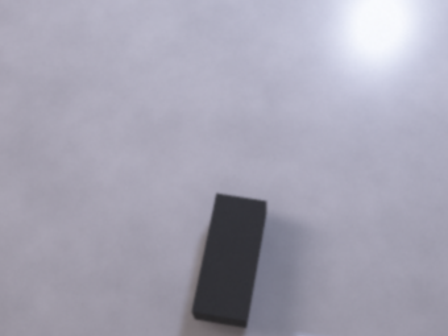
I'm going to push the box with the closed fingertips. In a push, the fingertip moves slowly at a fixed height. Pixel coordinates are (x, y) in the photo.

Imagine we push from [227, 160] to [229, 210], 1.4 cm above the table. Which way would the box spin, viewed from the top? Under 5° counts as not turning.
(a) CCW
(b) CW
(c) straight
c
